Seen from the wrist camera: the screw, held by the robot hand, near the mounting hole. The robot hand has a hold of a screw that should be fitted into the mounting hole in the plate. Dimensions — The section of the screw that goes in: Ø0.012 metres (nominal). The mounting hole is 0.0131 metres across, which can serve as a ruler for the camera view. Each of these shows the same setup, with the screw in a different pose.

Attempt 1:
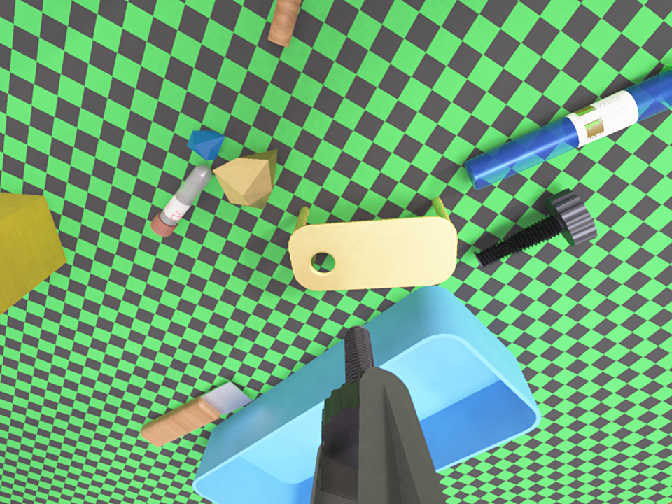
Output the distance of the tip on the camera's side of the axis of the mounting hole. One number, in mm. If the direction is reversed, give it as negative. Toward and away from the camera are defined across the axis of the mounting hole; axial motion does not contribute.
-12.3

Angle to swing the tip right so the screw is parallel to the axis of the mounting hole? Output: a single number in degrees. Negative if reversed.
2.9

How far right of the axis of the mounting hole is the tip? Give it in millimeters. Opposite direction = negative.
19.5

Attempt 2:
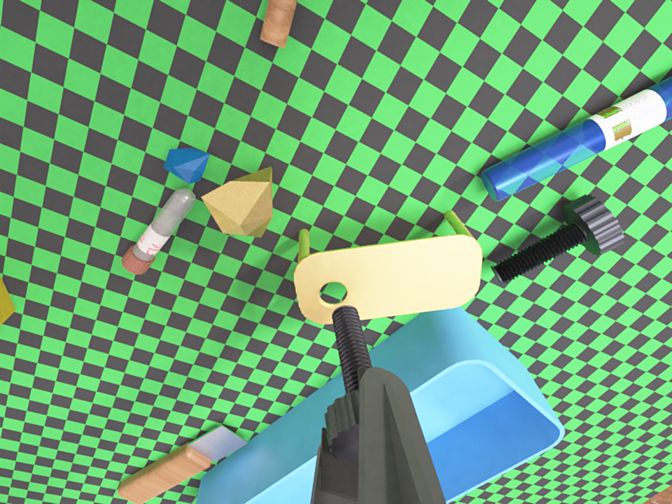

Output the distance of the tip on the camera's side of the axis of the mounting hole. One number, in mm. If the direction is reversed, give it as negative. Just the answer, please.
-2.0

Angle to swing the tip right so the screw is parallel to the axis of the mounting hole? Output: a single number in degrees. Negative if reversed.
3.8

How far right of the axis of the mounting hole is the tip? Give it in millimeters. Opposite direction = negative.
4.0

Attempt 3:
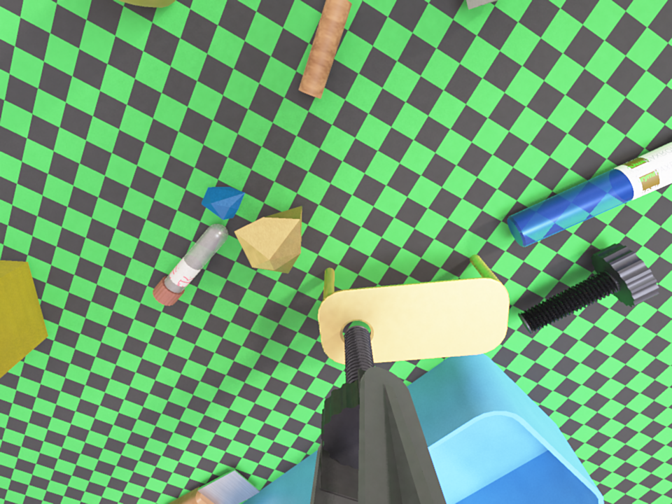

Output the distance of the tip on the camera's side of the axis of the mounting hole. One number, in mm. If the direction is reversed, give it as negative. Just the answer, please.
0.0

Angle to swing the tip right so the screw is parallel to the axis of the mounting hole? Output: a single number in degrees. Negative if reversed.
0.0

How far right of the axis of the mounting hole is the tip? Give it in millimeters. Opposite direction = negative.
0.0
